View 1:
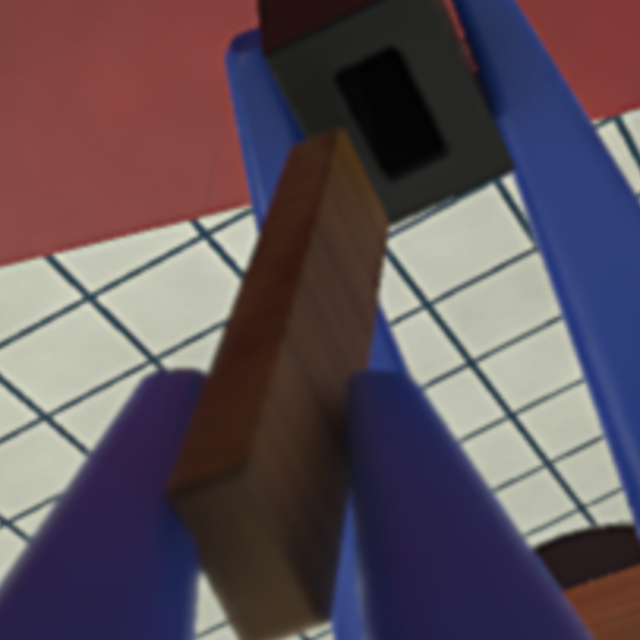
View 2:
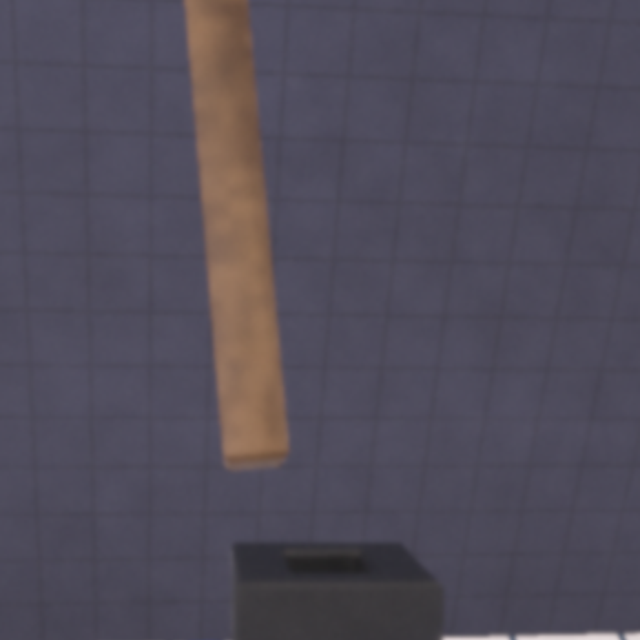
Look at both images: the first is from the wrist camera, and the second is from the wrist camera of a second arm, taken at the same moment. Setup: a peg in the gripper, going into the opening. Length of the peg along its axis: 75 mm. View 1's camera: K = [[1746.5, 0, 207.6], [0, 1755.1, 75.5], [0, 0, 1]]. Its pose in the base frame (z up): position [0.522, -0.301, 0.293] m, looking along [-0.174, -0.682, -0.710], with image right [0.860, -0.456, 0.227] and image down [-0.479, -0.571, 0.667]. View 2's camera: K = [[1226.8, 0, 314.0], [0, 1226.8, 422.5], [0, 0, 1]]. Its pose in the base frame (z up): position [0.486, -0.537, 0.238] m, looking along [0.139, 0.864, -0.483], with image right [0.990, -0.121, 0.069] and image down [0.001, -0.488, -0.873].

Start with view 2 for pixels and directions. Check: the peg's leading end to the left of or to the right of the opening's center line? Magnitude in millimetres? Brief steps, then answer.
Tip at (255, 465), opening at (327, 560)
Gap along the axis ≈ 9.5 mm
Pushed straight in, it lands at (255, 562)
Its miss has a component of 72.6 px to the left
Scale that way ≈ 10.23 px/mm
Offset = 72.6 / 10.23 = 7.1 mm
So: left, 7.1 mm
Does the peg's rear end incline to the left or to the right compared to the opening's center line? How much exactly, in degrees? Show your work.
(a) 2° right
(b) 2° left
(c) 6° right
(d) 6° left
Tip at (255, 465)
30 mm back along its center line: (229, 164)
If it were straight, that would be at (257, 151)
The difference has a component of 30.2 px to the left
At about 10.28 px/mm, that's 30.2 / 10.28 = 2.9 mm
Its rear end leans asin(2.9 / 30) = 6° that way, so its tip points to the right
So: d
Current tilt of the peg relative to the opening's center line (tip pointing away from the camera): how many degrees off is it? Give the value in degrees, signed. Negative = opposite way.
-9
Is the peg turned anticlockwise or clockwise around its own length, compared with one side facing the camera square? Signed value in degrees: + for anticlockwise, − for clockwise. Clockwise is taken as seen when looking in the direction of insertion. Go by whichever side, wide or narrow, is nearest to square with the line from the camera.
1
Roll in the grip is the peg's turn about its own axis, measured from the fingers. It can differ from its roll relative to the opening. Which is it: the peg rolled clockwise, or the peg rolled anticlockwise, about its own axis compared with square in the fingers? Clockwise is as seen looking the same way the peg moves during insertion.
anticlockwise
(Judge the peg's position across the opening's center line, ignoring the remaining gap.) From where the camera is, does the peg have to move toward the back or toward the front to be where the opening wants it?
back
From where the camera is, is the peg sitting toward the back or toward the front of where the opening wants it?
front
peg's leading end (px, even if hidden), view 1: (340, 185)
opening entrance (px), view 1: (391, 114)
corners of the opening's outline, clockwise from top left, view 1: (331, 77), (397, 45), (450, 150), (385, 181)
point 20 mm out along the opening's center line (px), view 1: (412, 191)
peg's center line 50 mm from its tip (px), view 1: (288, 390)
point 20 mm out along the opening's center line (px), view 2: (329, 356)
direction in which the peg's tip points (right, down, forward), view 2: [0.09, 0.99, -0.10]
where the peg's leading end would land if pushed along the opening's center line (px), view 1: (333, 149)
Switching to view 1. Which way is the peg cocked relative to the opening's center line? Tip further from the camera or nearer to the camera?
further
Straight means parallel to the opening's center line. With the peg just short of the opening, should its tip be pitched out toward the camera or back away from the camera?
Out toward the camera
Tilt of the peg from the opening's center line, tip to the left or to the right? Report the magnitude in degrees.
right, 7°
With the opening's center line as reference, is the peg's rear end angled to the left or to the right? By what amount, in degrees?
left, 7°
